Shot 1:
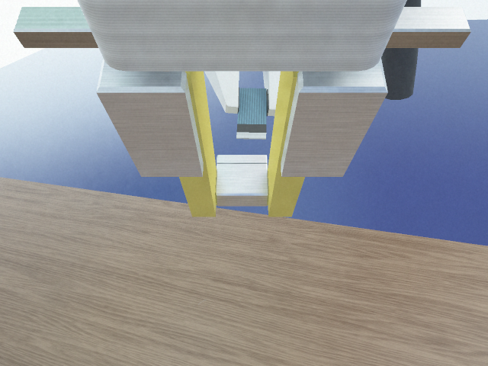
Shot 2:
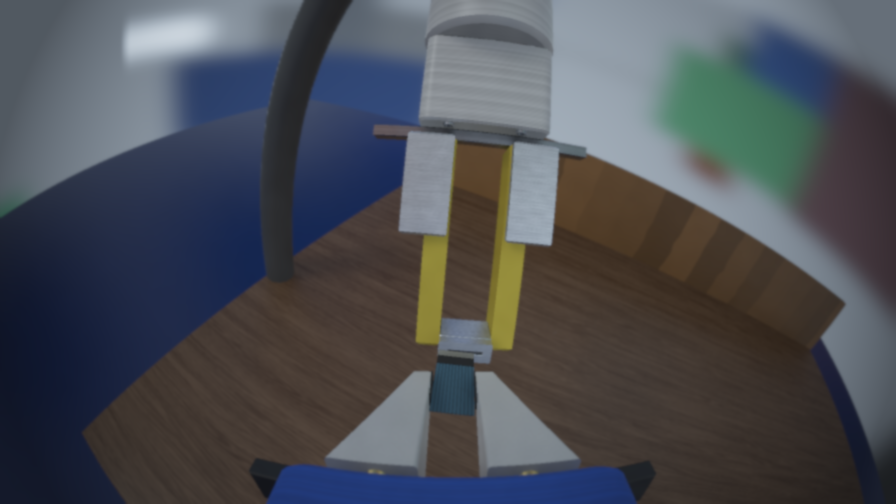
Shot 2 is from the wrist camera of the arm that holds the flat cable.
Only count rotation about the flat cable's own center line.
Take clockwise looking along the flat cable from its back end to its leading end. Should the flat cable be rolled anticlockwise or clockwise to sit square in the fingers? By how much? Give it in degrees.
anticlockwise, 6.0°
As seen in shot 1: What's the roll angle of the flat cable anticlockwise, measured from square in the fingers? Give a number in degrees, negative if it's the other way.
6.0
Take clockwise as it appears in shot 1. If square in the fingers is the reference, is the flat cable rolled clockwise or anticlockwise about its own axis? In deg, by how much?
anticlockwise, 6.0°
